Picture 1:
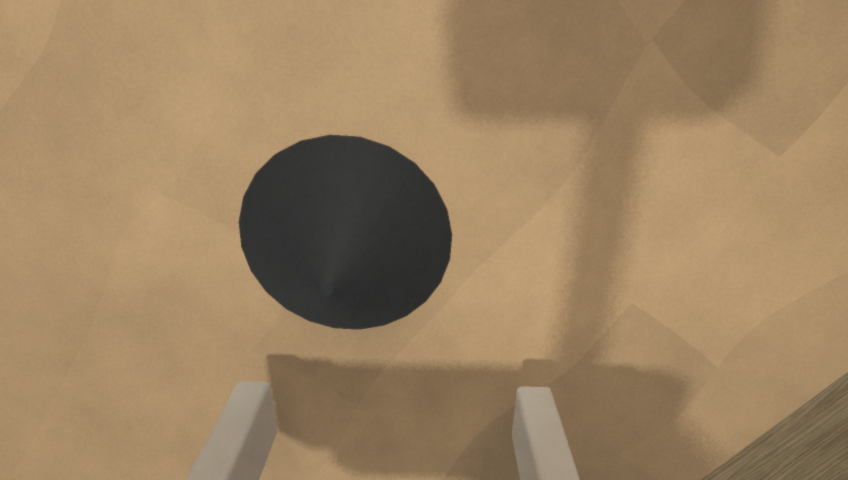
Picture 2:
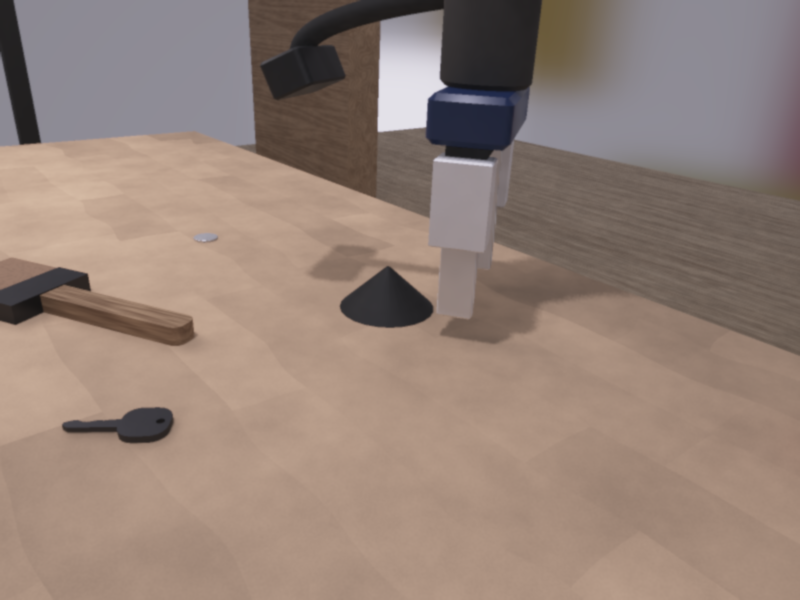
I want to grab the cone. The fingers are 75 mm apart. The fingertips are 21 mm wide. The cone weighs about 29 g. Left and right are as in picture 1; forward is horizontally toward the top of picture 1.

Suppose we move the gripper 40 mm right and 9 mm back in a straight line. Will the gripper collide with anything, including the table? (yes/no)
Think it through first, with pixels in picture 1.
Path of the gripper's tip: (394, 407) to (519, 430)
Height above the table: 15 mm to 15 mm
Nothing is in the way.
Answer: no
